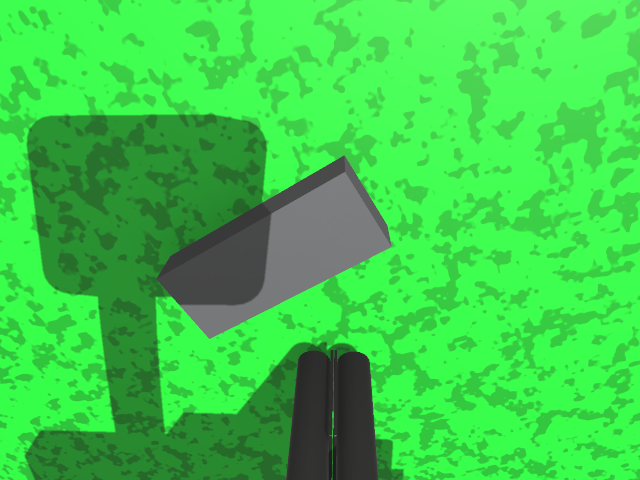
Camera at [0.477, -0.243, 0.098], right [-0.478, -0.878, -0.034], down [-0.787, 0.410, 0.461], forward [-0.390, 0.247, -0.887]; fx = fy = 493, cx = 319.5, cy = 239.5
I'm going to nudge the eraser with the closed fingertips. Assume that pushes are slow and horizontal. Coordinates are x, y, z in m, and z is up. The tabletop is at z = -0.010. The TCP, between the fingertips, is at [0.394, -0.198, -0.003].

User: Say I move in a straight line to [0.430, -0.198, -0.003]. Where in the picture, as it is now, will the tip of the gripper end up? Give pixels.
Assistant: [262, 275]

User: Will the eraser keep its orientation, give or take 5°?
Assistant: No.

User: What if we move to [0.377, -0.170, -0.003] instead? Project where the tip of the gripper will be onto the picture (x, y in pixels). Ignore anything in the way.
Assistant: [276, 447]

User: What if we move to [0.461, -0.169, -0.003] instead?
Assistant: [87, 223]

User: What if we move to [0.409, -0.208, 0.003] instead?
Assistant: [341, 336]
